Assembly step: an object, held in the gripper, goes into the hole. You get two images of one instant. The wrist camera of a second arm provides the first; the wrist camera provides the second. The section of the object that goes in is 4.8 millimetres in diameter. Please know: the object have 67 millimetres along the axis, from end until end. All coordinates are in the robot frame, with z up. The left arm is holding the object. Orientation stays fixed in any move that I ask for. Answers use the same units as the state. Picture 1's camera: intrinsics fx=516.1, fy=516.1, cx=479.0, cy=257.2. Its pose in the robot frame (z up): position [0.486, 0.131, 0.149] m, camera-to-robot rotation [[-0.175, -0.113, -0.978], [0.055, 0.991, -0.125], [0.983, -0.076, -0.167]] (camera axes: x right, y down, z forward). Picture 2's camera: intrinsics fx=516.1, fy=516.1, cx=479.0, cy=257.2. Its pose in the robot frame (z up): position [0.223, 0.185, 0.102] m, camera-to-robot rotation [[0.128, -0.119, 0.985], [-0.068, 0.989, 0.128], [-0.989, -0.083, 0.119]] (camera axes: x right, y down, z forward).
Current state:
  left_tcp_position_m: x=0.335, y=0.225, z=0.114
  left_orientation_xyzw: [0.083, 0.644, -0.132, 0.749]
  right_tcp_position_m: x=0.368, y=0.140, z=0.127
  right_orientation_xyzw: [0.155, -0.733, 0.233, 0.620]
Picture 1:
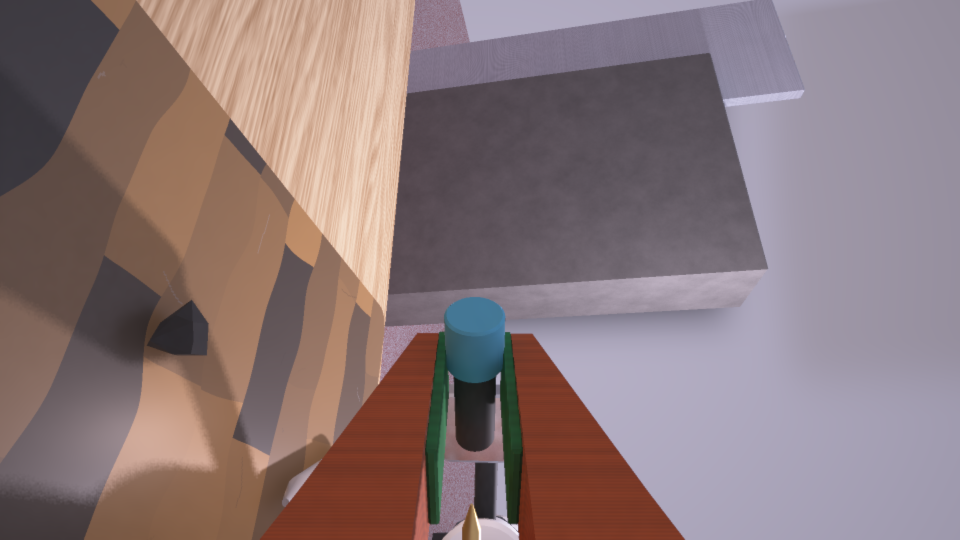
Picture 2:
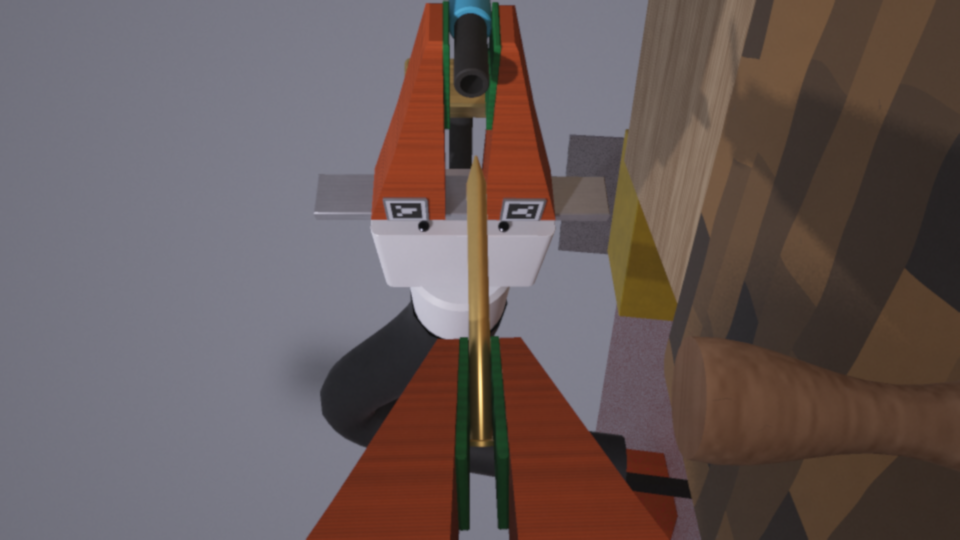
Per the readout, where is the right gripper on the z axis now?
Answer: 0.127 m
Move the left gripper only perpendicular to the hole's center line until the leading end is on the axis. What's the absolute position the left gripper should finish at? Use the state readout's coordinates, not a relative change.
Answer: x=0.331, y=0.222, z=0.114
